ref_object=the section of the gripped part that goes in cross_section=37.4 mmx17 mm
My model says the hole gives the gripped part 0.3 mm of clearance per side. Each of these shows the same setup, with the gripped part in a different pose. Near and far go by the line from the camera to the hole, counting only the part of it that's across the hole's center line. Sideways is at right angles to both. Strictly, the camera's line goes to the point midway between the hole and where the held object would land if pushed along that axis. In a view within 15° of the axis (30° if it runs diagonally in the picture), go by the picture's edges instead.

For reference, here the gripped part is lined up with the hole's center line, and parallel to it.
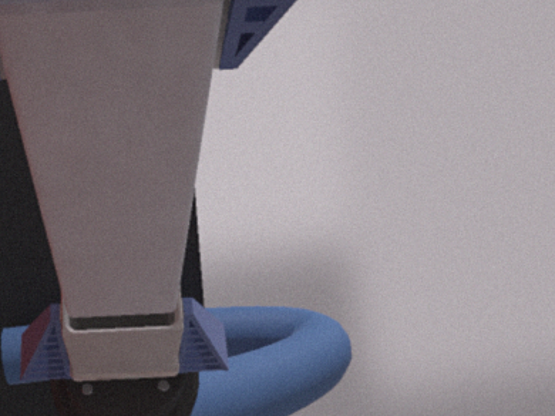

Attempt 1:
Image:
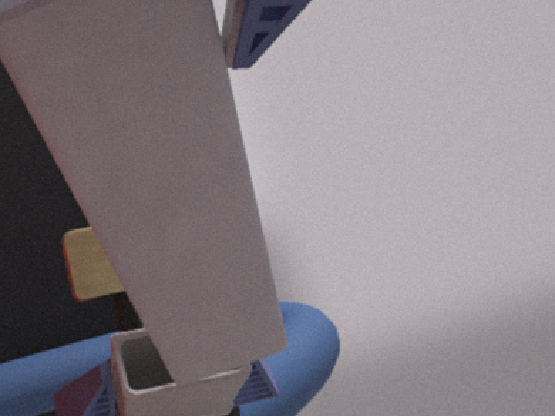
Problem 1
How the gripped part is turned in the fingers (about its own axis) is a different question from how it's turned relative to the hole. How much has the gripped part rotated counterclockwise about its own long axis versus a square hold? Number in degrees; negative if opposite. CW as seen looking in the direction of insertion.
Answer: 9
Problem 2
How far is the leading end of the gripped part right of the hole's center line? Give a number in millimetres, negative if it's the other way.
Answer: 12.9
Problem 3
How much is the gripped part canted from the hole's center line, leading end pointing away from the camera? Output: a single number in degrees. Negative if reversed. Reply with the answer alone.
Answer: -4
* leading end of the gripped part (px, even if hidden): (225, 348)
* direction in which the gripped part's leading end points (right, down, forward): [0.30, 0.58, 0.75]

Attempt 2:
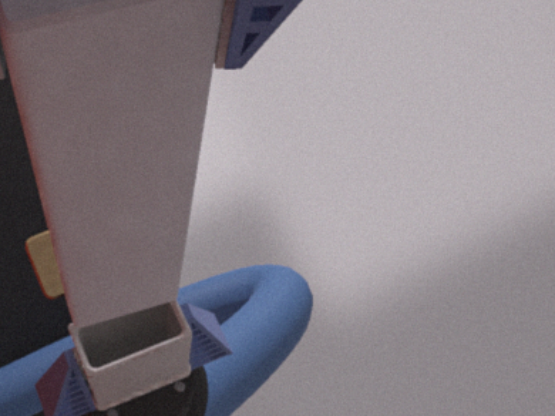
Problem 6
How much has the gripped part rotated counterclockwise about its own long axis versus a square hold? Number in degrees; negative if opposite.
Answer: 15
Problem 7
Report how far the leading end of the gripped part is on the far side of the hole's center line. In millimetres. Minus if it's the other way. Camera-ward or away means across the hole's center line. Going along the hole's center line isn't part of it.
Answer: 4.3
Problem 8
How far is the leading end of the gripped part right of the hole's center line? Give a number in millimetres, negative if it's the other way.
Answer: -1.2
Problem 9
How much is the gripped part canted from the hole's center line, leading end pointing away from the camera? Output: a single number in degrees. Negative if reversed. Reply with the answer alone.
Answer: -1
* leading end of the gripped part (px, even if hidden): (120, 293)
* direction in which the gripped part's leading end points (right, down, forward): [0.02, 0.43, 0.90]

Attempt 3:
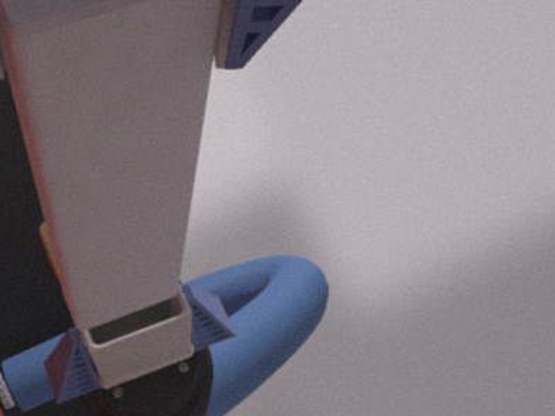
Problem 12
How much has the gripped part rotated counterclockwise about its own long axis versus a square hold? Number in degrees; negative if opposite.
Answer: 19
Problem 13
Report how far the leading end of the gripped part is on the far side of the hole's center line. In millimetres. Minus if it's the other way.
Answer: -5.9
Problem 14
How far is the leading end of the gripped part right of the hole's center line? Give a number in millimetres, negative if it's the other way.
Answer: -2.6
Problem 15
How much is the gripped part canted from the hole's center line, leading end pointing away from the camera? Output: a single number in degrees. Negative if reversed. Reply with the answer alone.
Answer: -1
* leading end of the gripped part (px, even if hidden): (120, 293)
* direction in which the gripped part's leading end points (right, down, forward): [0.02, 0.43, 0.90]

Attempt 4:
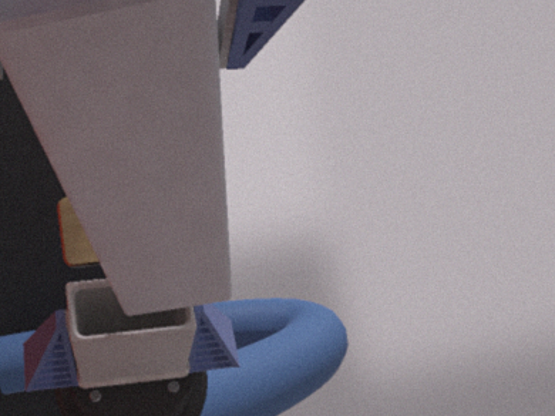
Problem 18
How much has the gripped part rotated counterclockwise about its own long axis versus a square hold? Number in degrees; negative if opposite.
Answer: 3
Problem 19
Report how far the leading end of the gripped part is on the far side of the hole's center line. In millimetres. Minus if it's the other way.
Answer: 7.0
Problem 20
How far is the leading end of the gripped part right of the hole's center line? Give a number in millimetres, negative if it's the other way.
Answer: 15.2
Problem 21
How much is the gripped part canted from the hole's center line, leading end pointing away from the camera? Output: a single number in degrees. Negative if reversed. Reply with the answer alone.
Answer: 2
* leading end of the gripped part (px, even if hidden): (175, 286)
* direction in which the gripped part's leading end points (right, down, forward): [0.17, 0.41, 0.90]

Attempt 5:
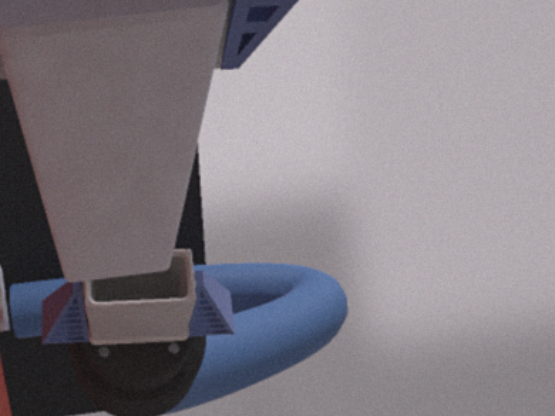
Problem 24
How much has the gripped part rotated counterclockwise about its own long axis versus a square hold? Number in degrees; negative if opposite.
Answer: 5
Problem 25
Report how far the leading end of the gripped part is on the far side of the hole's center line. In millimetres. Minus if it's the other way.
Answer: -0.6
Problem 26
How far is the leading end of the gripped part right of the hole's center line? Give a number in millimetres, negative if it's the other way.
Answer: -8.7
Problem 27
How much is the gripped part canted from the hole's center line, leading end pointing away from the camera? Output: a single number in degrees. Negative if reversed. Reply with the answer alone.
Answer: 3
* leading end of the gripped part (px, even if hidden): (115, 254)
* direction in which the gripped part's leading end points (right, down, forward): [0.00, 0.31, 0.95]

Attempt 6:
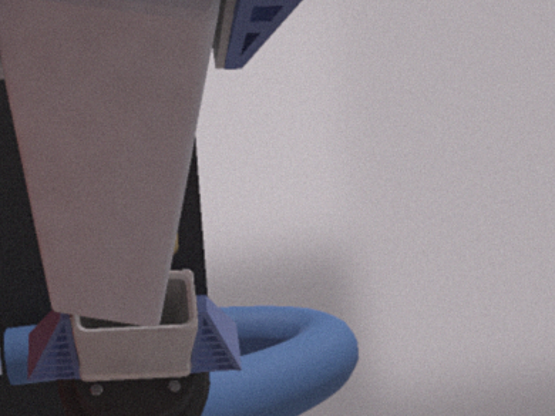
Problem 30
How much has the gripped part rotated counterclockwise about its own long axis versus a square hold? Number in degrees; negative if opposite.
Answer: -12
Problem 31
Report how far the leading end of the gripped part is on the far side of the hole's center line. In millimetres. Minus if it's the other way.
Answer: 0.5
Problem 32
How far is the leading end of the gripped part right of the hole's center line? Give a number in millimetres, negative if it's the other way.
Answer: -8.6
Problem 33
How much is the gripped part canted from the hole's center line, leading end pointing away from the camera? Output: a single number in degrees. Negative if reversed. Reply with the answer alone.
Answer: -1
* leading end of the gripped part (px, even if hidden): (108, 298)
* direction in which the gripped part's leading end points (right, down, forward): [-0.02, 0.44, 0.90]

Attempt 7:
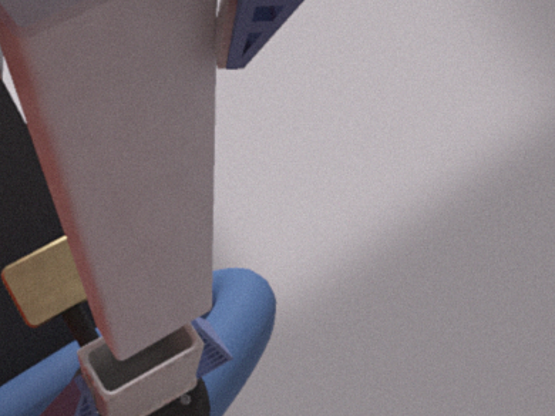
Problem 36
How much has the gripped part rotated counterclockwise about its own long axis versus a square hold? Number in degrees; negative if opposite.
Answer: 27
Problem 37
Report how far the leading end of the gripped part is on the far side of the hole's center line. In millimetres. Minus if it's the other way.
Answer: 2.6
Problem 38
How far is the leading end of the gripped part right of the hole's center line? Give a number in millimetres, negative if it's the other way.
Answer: 4.5
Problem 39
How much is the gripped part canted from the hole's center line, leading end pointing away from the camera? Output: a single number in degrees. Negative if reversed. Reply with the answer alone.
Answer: -4
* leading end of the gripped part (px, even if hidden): (154, 317)
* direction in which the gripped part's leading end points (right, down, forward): [0.11, 0.50, 0.86]
